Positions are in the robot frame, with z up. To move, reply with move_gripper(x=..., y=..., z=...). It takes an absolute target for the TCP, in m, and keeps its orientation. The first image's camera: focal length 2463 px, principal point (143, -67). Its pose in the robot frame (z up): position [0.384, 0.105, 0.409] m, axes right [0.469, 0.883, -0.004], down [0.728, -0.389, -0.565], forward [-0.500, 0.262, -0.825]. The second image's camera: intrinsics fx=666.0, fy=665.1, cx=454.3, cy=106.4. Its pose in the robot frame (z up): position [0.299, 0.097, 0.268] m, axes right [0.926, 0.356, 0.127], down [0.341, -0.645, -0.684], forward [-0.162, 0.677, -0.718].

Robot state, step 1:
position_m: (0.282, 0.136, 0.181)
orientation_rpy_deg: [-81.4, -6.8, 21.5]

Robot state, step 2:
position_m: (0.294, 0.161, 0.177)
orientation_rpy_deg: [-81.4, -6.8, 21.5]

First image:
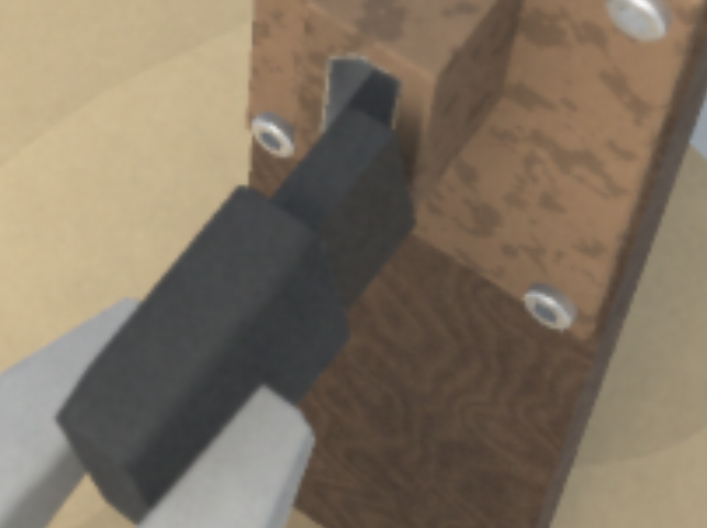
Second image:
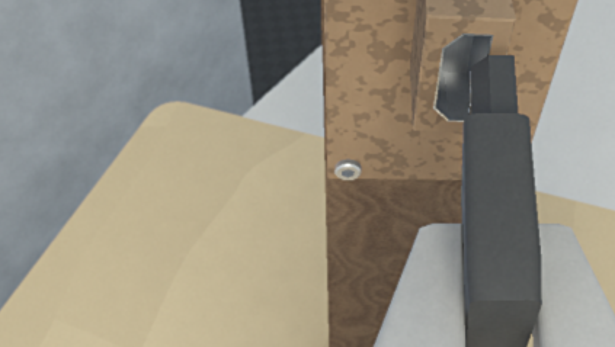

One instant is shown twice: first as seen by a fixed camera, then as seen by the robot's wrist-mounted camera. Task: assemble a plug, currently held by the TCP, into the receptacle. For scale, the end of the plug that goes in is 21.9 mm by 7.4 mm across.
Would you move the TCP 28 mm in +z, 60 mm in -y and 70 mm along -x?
move_gripper(x=0.224, y=0.101, z=0.205)
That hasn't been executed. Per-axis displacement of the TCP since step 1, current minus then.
(0.012, 0.025, -0.004)
